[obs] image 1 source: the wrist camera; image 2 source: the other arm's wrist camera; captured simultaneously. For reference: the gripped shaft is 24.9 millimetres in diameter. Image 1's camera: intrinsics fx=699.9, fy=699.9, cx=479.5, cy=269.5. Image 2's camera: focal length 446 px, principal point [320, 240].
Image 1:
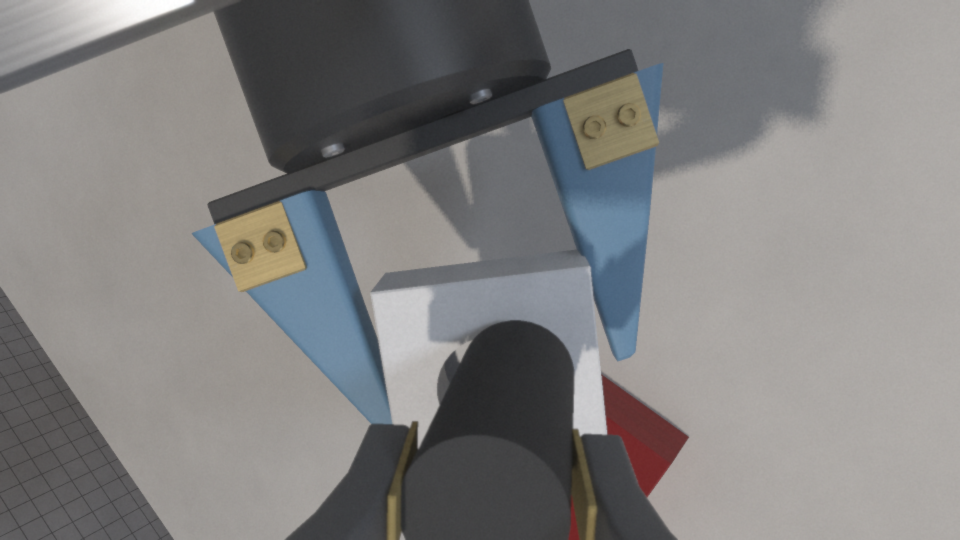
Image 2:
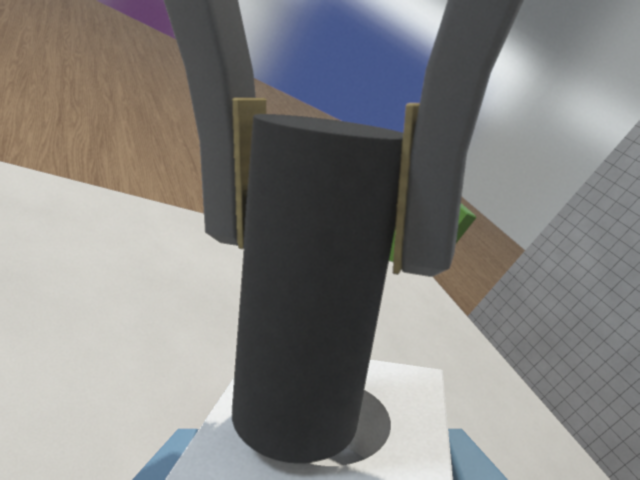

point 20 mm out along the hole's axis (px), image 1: [490, 429]
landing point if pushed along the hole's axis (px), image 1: [517, 368]
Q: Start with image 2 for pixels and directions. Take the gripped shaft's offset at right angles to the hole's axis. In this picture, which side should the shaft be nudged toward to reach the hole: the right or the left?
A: It should be nudged toward the right.
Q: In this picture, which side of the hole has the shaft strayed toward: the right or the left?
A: It has strayed toward the left.
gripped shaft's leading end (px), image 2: [295, 412]
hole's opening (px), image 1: [493, 390]
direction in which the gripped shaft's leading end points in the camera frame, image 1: [0.14, -0.22, 0.97]
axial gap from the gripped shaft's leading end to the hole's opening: 3.5 mm
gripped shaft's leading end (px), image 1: [517, 374]
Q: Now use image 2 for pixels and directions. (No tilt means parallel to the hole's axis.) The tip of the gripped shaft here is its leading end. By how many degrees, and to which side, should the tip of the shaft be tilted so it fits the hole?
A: 6° to the right
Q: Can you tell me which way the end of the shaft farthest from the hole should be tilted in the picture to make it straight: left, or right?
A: Left
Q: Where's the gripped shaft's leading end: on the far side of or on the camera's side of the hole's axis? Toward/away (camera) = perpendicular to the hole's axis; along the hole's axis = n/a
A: camera's side
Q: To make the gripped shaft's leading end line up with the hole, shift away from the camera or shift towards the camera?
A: away
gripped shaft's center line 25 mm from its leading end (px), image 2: [310, 299]
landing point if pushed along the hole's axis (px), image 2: [295, 427]
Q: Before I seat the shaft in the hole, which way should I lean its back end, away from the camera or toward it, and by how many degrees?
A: Away from the camera, by 2 degrees.
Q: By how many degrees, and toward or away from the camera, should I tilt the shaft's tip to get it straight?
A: 2 degrees, toward the camera.
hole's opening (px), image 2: [328, 417]
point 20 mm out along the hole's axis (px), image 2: [332, 331]
